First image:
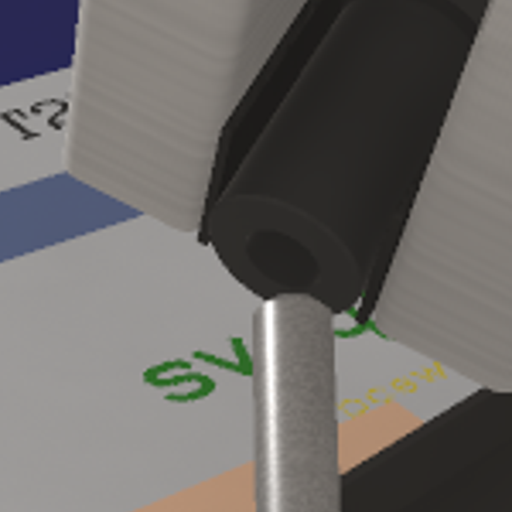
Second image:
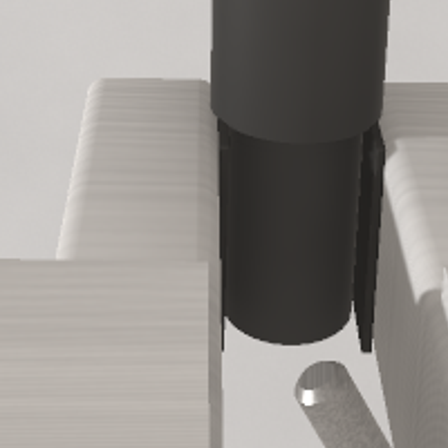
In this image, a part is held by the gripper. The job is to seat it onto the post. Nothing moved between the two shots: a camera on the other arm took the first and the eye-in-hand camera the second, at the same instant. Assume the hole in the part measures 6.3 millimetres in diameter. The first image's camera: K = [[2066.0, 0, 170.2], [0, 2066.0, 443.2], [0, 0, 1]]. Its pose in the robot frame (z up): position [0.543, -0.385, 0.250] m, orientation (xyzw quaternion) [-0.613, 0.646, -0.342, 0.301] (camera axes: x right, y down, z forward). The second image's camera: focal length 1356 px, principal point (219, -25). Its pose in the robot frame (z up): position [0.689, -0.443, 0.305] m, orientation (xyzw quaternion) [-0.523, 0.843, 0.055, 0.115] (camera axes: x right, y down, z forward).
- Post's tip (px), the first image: (292, 307)
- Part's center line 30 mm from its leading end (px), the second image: (299, 32)
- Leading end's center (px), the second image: (286, 308)

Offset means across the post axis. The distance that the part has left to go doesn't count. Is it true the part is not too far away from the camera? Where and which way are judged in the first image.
No
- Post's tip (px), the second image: (316, 375)

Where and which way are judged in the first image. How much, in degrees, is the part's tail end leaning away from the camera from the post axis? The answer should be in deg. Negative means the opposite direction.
6.2

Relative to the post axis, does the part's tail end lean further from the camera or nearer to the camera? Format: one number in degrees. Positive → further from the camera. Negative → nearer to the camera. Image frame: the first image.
6.2
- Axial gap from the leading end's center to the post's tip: 0.62 cm
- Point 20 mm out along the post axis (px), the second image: (225, 220)
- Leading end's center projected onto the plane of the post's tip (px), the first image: (284, 331)
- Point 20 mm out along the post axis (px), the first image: (286, 82)
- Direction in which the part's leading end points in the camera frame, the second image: [-0.02, 0.94, 0.34]
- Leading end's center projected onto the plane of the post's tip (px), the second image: (313, 354)
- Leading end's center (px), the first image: (282, 259)
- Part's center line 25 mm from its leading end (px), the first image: (420, 37)

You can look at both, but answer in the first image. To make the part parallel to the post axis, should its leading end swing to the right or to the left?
Right

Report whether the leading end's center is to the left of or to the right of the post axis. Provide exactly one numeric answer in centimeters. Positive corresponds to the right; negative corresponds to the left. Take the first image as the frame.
-0.06

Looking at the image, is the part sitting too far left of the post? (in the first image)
Yes
